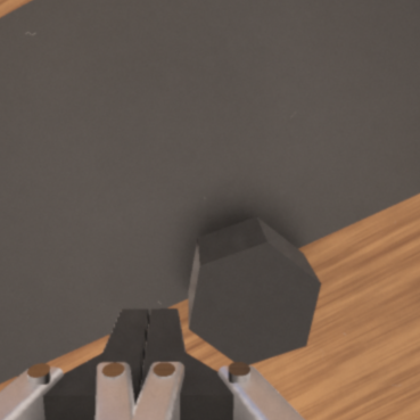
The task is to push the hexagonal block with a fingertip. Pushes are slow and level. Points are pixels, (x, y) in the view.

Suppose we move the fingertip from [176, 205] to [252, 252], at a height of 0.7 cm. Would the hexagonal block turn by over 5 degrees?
Yes
